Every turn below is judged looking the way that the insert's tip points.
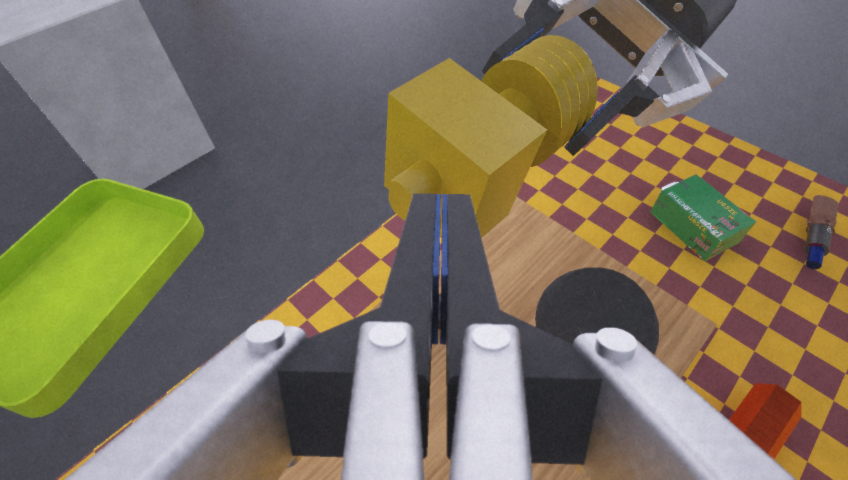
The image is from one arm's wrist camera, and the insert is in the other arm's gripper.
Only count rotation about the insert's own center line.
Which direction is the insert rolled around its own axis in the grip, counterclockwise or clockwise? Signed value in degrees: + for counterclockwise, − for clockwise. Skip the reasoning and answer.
-13
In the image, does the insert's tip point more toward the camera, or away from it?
Toward
